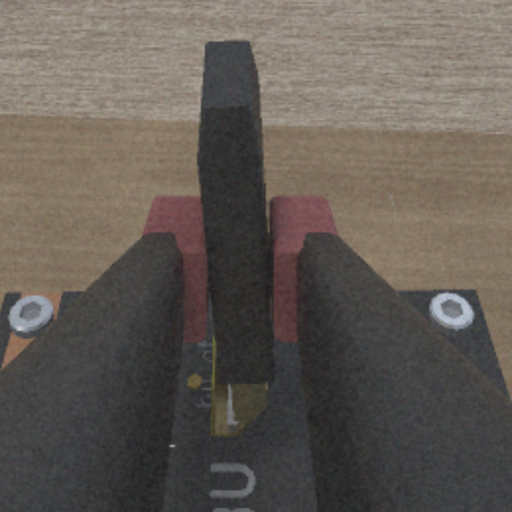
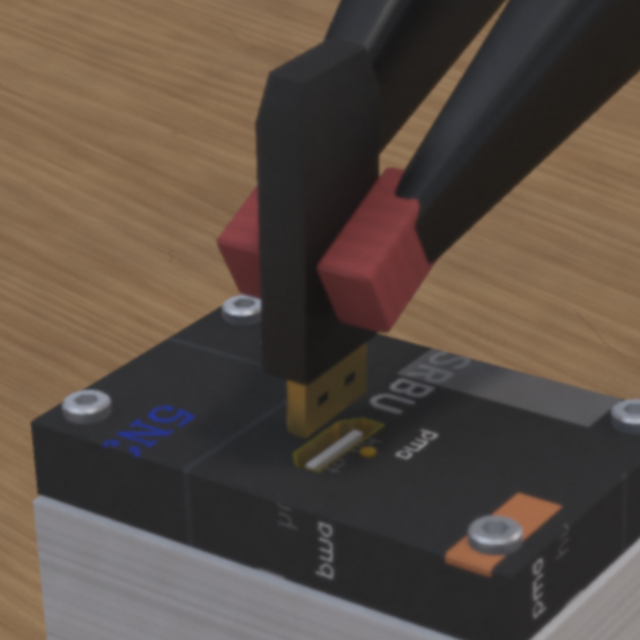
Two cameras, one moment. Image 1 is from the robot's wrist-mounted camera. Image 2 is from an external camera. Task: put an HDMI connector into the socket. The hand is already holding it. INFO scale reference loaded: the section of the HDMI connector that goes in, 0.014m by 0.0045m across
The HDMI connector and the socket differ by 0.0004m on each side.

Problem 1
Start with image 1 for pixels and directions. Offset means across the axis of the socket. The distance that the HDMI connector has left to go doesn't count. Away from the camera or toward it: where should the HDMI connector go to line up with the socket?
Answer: Away from it

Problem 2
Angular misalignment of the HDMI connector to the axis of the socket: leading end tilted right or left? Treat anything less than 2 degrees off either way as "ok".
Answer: Right

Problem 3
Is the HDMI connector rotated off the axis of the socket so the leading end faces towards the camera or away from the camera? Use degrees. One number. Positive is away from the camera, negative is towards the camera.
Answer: -3

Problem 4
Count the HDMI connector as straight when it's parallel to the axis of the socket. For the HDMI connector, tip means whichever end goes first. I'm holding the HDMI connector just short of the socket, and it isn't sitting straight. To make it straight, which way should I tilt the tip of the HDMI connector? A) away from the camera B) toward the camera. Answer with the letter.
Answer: A

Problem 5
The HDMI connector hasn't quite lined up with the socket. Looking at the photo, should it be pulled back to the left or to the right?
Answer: It should be pulled back to the left.

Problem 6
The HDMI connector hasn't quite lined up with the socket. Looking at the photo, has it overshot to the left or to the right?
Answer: It has overshot to the right.
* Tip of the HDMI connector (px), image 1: (250, 374)
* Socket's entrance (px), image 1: (232, 382)
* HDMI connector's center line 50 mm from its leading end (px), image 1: (227, 73)
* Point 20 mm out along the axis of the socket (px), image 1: (232, 284)
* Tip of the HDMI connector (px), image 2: (322, 411)
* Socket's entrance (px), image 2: (334, 443)
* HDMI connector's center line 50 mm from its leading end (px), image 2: (317, 62)
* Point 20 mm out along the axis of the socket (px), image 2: (329, 305)
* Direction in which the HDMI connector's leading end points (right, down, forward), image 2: [0.02, 0.88, 0.48]
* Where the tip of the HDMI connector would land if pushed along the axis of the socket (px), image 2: (323, 434)
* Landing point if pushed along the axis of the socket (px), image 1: (250, 390)

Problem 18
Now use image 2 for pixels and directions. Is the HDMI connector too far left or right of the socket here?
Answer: left

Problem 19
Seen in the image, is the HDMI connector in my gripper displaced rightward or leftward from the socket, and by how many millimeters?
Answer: Leftward, 1.3 mm

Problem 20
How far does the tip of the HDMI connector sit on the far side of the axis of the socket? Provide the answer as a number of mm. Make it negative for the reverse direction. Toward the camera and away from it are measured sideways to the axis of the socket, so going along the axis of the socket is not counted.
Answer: 2.4

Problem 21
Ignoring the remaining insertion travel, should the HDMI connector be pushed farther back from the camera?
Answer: No.
